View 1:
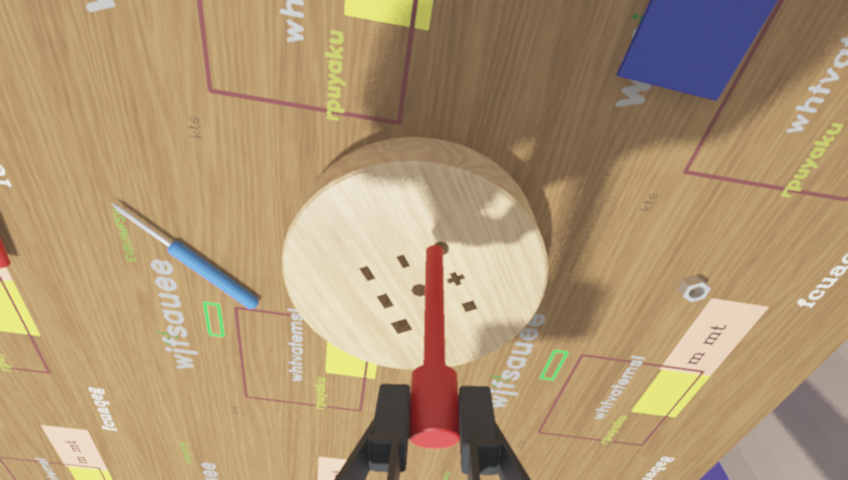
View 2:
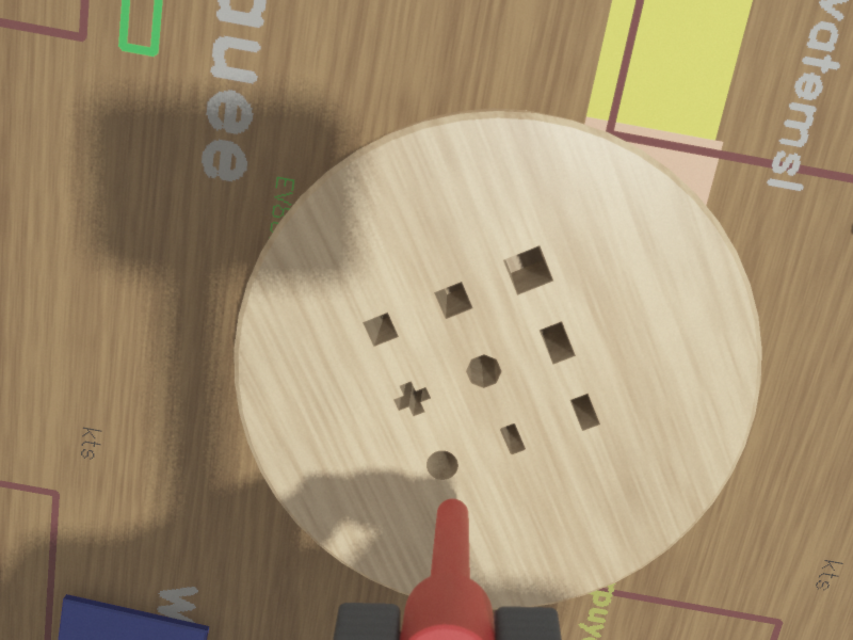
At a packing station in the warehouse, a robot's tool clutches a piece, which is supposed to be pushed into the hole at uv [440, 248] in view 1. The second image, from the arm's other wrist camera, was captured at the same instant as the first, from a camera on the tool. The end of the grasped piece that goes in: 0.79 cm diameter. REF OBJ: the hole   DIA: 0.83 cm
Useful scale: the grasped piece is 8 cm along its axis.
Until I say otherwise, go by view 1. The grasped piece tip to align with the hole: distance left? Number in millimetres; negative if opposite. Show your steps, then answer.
Tip at (434, 251), hole at (440, 248)
Gap along the axis ≈ 12.2 mm
Pushed straight in, it lands at (434, 235)
Its miss has a component of 6.0 px left
Scale that way ≈ 2.13 px/mm
Offset = 6.0 / 2.13 = 2.8 mm
Final answer: -2.8

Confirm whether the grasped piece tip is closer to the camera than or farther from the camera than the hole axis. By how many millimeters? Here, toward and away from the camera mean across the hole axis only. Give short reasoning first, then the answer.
View 1: tip at (434, 251), hole at (440, 248)
View 2: tip at (452, 514), hole at (442, 465)
Let g be the gap along the axis, d the offset away from view 1's camera, and s the offset to the right in view 1
s ≈ -2.8 mm
In view 1 it looks 1.0 mm out along the axis: 0.58 g + 0.82 d + 0.01 s = 1.0
In view 2 it looks 11.8 mm out along the axis: 0.43 g - 0.9 d + 0.04 s = 11.8
Solving: g = 12.2 mm, d = -7.4 mm
Final answer: 7.4 mm closer

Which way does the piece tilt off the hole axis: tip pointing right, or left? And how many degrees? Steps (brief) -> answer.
Tip at (434, 251)
50 mm back along its center line: (434, 353)
If it were straight, that would be at (433, 336)
The difference has a component of 0.7 px right
At about 2.86 px/mm, that's 0.7 / 2.86 = 0.2 mm
Its back end leans asin(0.2 / 50) = 0° that way
Final answer: 0°

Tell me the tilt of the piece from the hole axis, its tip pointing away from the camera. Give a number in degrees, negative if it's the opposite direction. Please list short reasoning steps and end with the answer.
Tip at (434, 251)
50 mm back along its center line: (434, 353)
If it were straight, that would be at (433, 336)
The difference has a component of 19.3 px farther from the camera
At about 1.97 px/mm, that's 19.3 / 1.97 = 9.8 mm
Its back end leans asin(9.8 / 50) = 11° that way, so its tip points closer to the camera
Final answer: -11
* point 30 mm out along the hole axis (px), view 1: (441, 290)
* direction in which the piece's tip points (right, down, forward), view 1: [0.02, -0.71, 0.70]
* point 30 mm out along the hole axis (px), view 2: (439, 523)
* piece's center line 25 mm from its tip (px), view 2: (451, 549)
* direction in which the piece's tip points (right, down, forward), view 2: [0.04, -0.07, 1.00]
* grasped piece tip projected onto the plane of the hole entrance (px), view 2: (453, 491)

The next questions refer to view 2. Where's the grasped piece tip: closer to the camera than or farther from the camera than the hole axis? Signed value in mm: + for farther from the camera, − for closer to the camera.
7.3

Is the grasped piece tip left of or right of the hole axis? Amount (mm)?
3.0 mm right

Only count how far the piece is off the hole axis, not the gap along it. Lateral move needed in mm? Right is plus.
-3.0 mm
